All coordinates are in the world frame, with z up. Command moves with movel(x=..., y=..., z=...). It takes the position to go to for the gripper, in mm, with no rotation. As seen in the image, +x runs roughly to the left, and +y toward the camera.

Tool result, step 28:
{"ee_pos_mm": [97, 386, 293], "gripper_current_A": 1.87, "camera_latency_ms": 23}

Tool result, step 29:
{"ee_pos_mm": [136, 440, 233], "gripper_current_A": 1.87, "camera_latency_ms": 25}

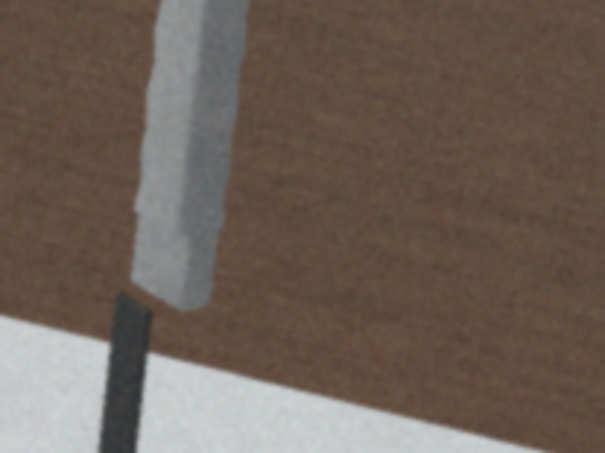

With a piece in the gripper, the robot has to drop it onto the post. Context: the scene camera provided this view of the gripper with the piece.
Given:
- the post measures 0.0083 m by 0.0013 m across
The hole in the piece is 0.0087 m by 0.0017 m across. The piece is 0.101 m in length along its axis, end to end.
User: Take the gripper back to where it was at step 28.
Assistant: movel(x=97, y=386, z=293)
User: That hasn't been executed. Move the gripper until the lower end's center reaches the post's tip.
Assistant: movel(x=141, y=445, z=233)
